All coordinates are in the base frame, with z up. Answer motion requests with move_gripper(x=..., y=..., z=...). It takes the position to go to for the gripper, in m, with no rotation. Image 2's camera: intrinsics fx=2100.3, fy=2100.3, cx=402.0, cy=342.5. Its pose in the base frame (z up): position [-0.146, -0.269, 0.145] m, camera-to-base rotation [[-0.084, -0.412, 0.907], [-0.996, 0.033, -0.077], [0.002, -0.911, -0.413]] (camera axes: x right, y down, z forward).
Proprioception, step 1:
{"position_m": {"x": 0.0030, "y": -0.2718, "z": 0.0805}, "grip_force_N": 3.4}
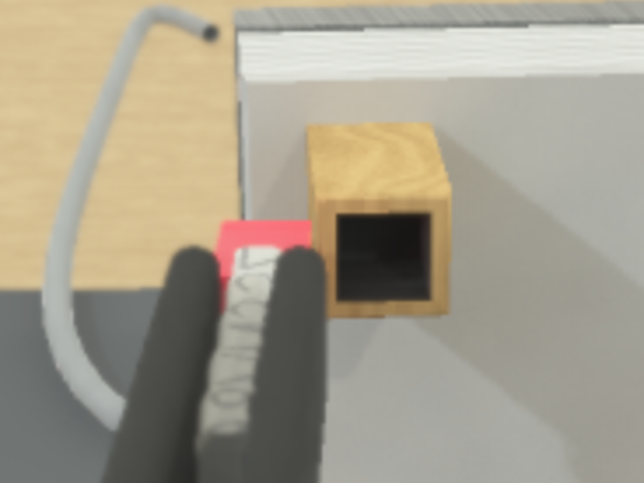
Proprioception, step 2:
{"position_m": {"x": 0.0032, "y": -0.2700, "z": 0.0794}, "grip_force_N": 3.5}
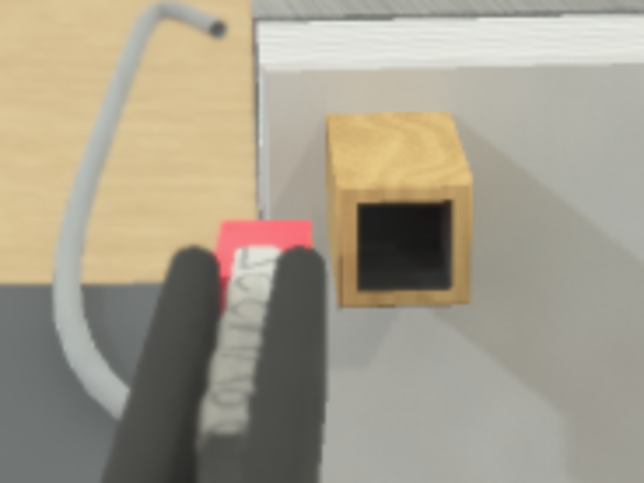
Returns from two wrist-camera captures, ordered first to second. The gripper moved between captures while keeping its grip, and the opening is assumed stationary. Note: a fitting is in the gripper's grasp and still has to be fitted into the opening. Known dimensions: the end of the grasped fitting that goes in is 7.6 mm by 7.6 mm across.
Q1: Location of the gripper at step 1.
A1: {"x": 0.0030, "y": -0.2718, "z": 0.0805}
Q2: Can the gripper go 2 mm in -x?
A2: move_gripper(x=0.0012, y=-0.2700, z=0.0794)
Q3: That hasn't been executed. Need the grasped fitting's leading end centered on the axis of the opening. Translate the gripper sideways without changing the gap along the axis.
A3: move_gripper(x=0.0032, y=-0.2820, z=0.0790)
